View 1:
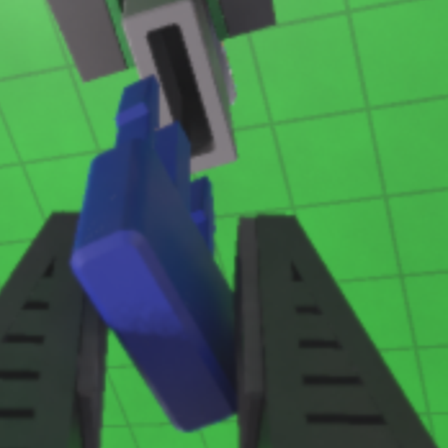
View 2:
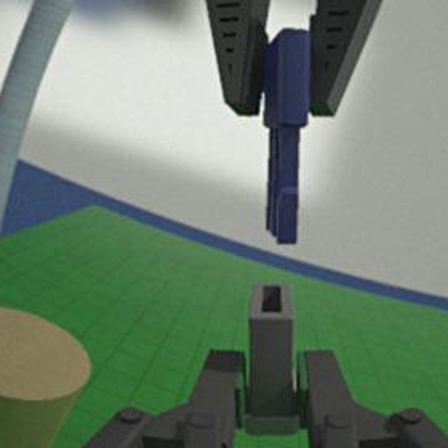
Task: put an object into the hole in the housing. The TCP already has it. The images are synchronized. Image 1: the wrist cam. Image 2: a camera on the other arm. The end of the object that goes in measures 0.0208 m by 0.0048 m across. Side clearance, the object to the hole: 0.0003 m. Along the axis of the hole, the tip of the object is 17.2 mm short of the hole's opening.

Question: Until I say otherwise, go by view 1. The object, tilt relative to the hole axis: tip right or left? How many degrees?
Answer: right, 1°

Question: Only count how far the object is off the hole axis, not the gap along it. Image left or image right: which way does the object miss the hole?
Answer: Image left

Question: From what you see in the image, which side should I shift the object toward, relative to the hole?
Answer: The right

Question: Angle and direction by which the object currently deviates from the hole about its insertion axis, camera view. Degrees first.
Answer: 10° counterclockwise

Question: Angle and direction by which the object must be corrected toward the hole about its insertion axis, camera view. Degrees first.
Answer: 10° clockwise

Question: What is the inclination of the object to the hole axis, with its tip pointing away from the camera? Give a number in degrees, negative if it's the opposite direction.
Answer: -1

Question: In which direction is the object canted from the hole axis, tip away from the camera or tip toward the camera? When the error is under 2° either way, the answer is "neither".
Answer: neither

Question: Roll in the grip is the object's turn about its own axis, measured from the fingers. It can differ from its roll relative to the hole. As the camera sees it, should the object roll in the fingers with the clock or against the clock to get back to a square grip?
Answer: with the clock

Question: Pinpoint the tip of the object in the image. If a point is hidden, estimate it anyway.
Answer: (168, 138)

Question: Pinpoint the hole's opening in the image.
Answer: (182, 93)

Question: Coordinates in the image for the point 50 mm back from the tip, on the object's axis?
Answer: (159, 334)

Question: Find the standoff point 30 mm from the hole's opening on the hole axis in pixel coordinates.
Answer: (185, 172)

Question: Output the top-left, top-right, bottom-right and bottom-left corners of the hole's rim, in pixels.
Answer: (144, 32), (179, 21), (217, 150), (185, 159)

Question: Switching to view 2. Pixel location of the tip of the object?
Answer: (280, 236)

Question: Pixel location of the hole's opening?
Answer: (271, 298)

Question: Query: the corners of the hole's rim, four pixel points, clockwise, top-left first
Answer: (262, 285), (281, 285), (282, 313), (260, 313)

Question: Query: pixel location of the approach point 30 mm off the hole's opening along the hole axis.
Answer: (271, 187)

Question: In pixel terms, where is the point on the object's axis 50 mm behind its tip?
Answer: (285, 43)

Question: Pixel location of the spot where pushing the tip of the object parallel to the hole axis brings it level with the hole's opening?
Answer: (279, 298)

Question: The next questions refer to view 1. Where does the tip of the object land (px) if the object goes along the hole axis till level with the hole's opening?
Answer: (168, 96)

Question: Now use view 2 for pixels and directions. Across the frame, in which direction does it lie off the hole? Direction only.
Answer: right

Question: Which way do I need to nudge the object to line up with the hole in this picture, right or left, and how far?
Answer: Left, 2.2 mm
